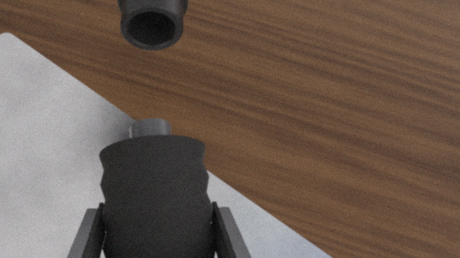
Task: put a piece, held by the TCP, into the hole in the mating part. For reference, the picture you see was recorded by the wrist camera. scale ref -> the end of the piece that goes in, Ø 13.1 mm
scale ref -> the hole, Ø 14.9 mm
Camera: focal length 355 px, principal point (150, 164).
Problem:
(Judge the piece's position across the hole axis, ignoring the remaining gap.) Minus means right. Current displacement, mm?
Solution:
-0.9 mm

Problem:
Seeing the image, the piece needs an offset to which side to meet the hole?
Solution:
The left

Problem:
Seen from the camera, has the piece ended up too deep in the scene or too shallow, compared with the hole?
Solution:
Too deep

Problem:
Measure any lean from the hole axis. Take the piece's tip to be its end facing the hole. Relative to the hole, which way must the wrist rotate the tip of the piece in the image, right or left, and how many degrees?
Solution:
Right, 7 degrees

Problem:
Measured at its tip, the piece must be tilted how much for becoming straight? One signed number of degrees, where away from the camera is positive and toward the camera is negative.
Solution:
+5°
